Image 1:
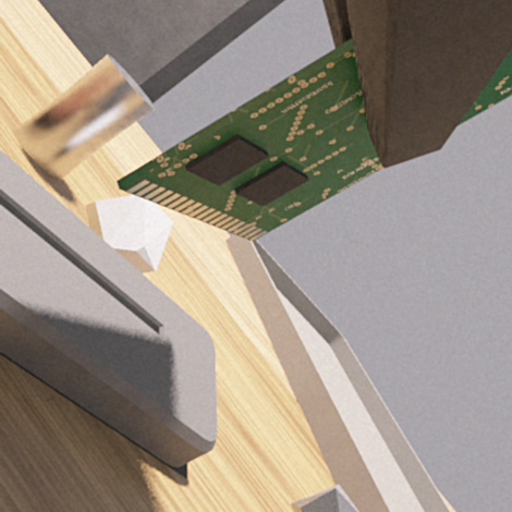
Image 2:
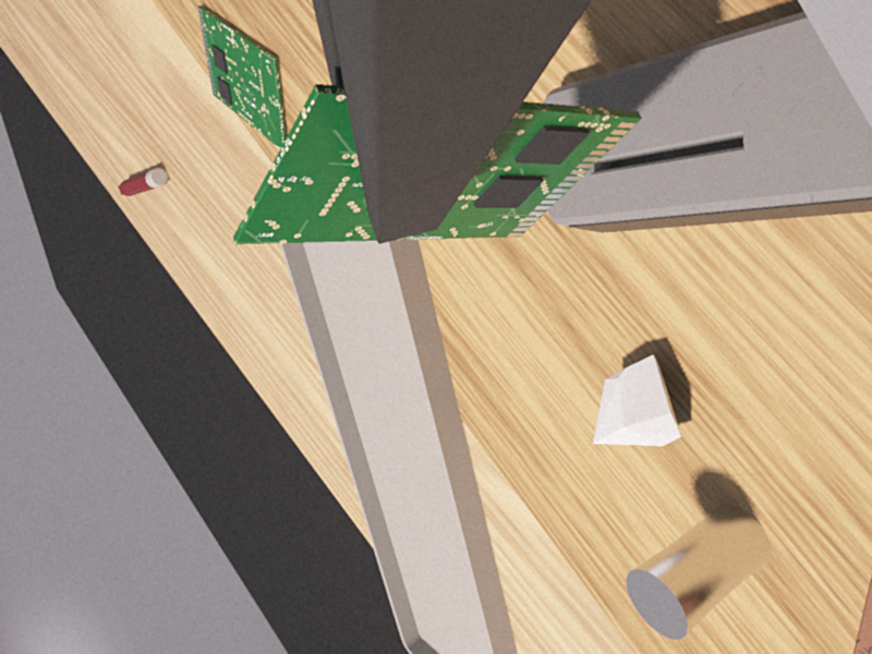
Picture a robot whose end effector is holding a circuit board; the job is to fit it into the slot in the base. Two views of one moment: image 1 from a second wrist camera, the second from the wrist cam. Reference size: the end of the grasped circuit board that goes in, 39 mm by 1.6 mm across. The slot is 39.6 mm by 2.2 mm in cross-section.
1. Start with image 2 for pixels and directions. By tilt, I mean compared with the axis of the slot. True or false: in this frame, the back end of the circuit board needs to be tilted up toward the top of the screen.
False

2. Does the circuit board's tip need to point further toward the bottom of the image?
No

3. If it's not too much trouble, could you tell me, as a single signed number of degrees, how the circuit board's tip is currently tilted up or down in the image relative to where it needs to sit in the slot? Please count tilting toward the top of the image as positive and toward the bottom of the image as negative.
-2°

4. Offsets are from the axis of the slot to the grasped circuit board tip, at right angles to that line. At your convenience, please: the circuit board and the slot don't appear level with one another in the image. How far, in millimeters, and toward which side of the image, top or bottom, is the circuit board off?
Toward the bottom, 4.6 mm

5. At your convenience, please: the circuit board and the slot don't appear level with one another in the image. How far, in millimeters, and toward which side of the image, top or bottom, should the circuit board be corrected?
Toward the top, 4.6 mm

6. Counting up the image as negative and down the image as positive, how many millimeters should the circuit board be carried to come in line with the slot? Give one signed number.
-4.6 mm

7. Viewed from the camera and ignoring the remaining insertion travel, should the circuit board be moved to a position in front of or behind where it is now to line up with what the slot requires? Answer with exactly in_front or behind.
in_front

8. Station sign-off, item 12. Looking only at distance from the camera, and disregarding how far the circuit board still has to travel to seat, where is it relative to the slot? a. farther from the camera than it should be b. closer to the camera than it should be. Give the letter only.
a

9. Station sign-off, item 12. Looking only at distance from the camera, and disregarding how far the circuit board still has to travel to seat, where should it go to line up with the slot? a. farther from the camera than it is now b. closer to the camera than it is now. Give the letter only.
b

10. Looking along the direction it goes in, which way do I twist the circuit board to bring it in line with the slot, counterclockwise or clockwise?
Twist it 29° clockwise.

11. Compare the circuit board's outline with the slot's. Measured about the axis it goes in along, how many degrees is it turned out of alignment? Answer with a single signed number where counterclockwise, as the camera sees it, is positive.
+29 degrees

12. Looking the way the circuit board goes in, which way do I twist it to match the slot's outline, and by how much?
Clockwise, 29°

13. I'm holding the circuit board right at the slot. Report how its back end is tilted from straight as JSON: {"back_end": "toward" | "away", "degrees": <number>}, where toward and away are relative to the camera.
{"back_end": "toward", "degrees": 2}

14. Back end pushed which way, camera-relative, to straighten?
Away from the camera.
